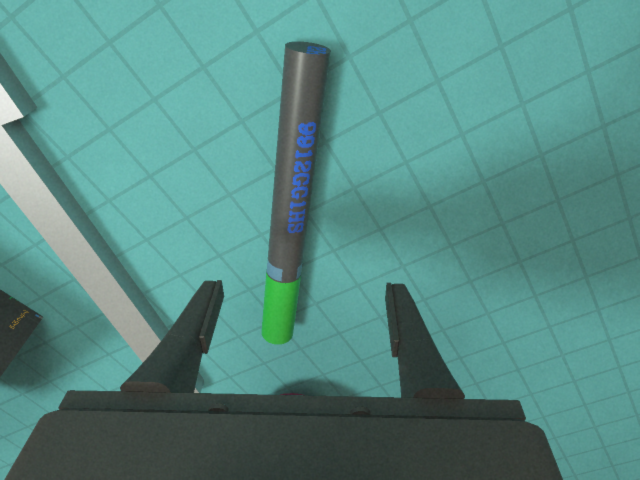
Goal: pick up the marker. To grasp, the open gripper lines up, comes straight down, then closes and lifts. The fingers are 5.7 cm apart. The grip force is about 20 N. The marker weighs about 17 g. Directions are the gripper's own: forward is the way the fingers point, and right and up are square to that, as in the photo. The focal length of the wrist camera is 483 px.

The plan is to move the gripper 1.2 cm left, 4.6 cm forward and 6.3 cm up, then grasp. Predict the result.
It's held firmly, and lifts cleanly.
